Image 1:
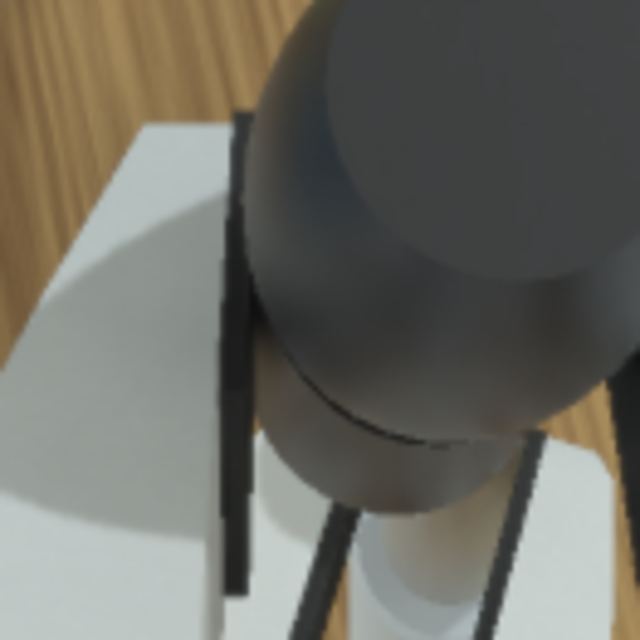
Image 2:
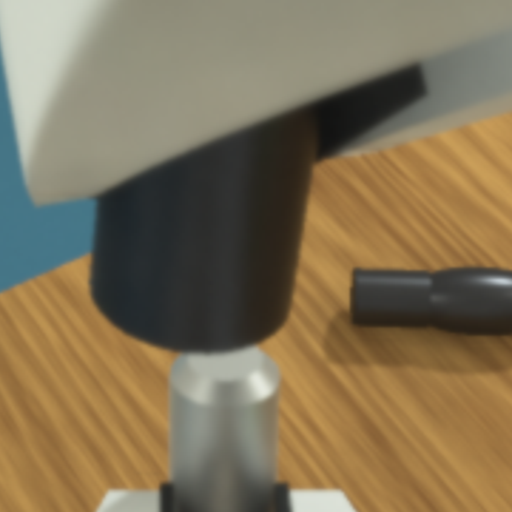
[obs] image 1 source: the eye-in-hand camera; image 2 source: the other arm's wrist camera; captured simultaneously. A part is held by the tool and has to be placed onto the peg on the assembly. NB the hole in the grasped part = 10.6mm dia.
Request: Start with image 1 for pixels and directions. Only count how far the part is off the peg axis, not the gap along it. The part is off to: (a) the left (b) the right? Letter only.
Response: a
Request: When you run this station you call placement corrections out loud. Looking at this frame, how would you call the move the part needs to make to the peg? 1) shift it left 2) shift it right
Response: 2
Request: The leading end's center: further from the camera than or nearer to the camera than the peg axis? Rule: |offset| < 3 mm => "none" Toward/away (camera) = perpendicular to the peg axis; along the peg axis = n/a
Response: nearer
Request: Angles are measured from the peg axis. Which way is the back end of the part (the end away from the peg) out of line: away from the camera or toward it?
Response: Toward it
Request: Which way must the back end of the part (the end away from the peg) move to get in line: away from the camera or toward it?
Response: Away from the camera
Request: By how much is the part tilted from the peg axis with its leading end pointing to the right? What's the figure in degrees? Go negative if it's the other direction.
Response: -5
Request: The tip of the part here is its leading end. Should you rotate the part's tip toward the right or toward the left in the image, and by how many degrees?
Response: Toward the right, 5°
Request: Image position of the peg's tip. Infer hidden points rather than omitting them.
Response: x=473, y=319
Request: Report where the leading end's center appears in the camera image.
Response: x=393, y=352
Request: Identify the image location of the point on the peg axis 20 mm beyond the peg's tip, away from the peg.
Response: x=485, y=206
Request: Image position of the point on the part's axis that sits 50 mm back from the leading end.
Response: x=501, y=108
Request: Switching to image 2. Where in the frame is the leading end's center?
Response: x=190, y=293
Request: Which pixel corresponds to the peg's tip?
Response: x=225, y=358
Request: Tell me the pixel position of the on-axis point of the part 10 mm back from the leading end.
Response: x=203, y=190
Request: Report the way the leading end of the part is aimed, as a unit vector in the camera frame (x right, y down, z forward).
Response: [-0.10, 0.90, 0.41]
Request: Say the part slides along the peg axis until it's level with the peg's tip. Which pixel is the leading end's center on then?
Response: x=189, y=400
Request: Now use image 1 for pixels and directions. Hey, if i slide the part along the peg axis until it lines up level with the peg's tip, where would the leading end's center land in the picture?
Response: x=391, y=405
